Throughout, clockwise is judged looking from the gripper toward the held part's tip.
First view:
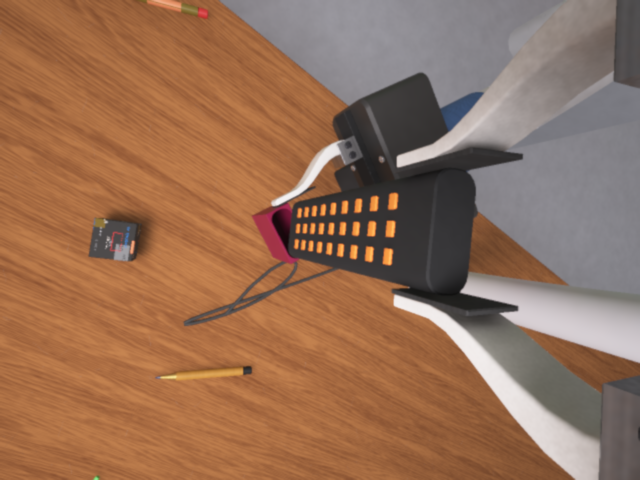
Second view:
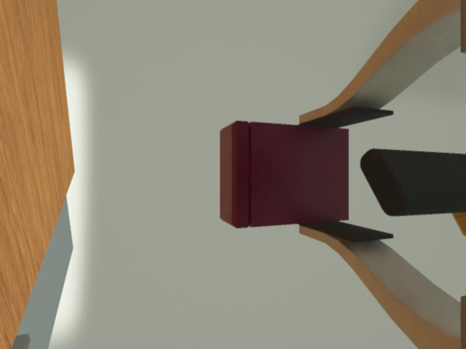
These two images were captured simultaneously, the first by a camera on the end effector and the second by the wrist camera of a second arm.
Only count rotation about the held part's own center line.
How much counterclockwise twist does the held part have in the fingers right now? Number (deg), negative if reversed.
-5.1
